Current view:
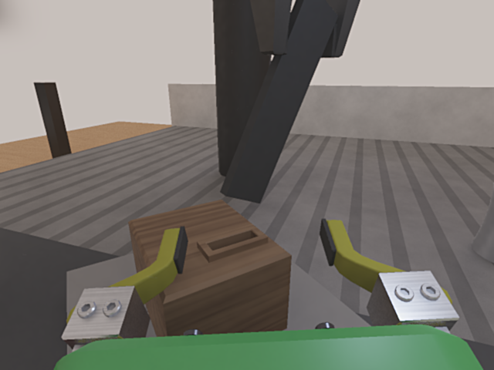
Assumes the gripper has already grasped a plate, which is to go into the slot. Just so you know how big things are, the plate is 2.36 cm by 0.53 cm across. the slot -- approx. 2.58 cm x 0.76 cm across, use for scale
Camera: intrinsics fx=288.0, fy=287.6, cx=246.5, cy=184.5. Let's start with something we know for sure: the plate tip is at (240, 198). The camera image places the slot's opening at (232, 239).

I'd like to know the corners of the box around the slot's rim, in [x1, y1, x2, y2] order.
[206, 229, 258, 250]

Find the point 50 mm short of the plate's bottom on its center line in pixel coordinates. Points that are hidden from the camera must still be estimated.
(279, 102)

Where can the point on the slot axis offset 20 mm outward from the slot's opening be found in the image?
(232, 203)

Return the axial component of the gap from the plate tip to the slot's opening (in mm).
20.4 mm

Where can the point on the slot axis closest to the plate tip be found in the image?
(232, 202)

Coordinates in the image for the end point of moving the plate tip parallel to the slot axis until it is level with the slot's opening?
(241, 233)

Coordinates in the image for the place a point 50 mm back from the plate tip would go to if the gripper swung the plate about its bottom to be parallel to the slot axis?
(239, 93)

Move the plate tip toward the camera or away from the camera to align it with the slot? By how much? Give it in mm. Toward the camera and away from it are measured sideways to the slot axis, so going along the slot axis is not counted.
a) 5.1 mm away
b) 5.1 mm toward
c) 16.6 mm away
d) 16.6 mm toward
b

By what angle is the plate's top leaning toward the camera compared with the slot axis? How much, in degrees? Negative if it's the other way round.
-12

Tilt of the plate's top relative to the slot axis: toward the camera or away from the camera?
away

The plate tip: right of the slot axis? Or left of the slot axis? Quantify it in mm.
right, 4.3 mm

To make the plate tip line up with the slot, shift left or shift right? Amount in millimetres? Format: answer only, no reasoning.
left, 4.3 mm

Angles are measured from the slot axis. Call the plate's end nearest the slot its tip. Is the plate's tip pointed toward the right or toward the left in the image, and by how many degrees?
Toward the left, 22°

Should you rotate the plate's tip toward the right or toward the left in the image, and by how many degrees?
Toward the right, 22°

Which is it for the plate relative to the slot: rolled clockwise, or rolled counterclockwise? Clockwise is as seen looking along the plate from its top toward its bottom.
counterclockwise

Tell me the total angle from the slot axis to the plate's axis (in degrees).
25 degrees
